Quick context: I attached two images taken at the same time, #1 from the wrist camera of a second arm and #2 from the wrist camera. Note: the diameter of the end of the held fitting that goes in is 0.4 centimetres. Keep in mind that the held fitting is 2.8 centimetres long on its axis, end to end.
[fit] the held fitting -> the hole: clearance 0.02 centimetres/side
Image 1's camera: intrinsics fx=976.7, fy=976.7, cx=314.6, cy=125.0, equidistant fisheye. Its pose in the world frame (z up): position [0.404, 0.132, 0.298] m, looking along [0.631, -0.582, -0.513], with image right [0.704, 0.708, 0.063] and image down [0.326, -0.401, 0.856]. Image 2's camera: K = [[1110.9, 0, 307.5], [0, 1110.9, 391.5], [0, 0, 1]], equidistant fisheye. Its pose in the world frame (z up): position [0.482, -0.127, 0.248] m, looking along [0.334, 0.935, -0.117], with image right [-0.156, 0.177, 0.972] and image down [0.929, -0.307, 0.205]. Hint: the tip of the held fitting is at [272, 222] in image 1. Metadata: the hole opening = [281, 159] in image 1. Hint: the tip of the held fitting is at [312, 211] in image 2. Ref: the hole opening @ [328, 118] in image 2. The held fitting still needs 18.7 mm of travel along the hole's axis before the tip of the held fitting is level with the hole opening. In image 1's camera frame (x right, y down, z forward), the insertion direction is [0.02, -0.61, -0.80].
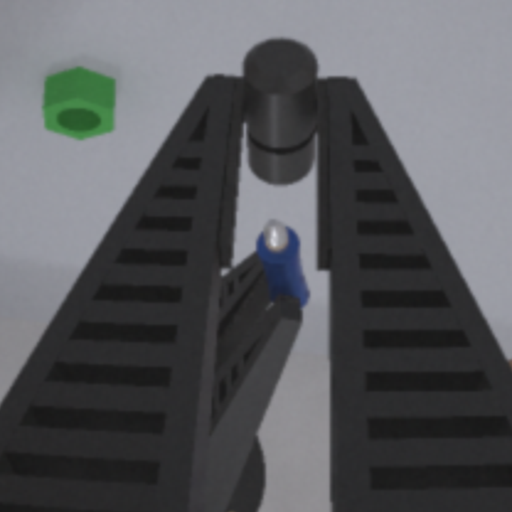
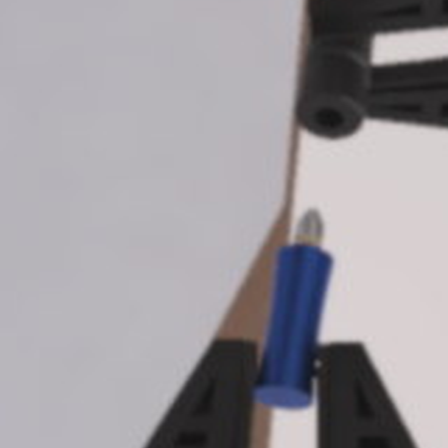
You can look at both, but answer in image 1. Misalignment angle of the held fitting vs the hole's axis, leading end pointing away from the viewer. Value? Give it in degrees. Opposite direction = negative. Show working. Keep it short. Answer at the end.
Leading end at [272, 222]
20 mm back along its center line: [285, 276]
If it were straight, that would be at [274, 277]
The difference has a component of 1.3 px away from the viewer
At about 4.64 px/mm, that's 1.3 / 4.64 = 0.3 mm
Its rear end leans asin(0.3 / 20) = 1° that way, so its leading end points toward the viewer
Final answer: -1
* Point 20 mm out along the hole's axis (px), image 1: [281, 226]
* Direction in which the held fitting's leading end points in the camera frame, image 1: [-0.08, -0.59, -0.80]
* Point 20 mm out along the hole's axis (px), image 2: [311, 225]
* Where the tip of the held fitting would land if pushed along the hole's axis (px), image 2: [328, 111]
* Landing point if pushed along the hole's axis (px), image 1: [271, 159]
